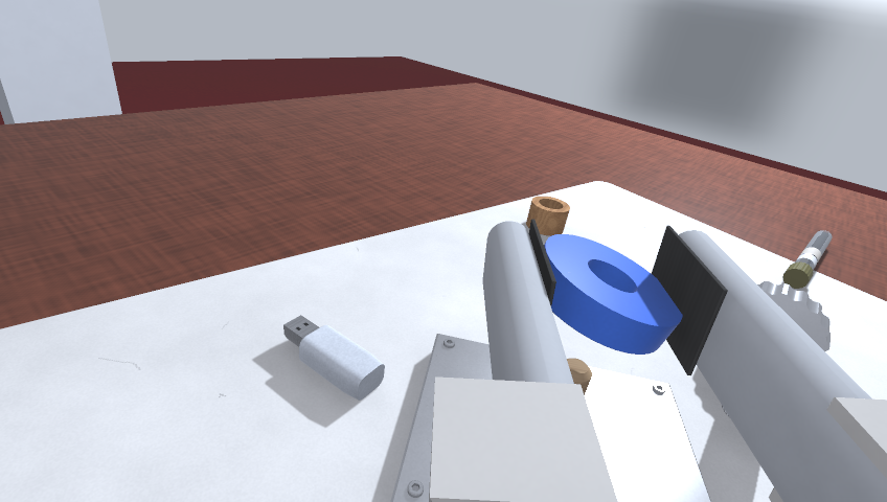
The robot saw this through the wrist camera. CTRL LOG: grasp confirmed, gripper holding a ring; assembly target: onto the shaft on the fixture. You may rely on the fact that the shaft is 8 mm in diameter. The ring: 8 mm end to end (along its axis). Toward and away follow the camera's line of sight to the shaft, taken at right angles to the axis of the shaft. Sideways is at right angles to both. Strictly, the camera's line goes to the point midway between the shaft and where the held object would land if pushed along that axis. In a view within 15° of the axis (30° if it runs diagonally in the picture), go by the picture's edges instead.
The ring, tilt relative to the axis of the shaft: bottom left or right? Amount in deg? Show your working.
Bottom at [593, 302]
10 mm back along its center line: [616, 269]
If it were straight, that would be at [607, 267]
The difference has a component of 9.8 px right
At about 4.75 px/mm, that's 9.8 / 4.75 = 2.1 mm
Its upper end leans asin(2.1 / 10) = 12° that way, so its bottom points left
Final answer: left, 12°

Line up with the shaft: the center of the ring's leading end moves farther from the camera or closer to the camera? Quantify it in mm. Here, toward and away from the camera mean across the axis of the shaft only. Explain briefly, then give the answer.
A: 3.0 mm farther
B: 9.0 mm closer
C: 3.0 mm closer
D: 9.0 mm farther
Bottom at [593, 302], shaft at [577, 365]
Gap along the axis ≈ 16.8 mm
Pushed straight on, it lands at [574, 356]
Its miss has a component of 7.5 px farther from the camera
Scale that way ≈ 2.5 px/mm
Offset = 7.5 / 2.5 = 3.0 mm
Final answer: C

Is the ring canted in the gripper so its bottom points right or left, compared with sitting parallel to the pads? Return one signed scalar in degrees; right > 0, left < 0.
-18

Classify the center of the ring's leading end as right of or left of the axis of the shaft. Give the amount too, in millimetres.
left, 1.6 mm
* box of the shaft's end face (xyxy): [567, 358, 588, 373]
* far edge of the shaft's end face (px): [579, 359]
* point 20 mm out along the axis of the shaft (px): [602, 300]
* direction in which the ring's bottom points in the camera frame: [-0.36, 0.81, 0.47]
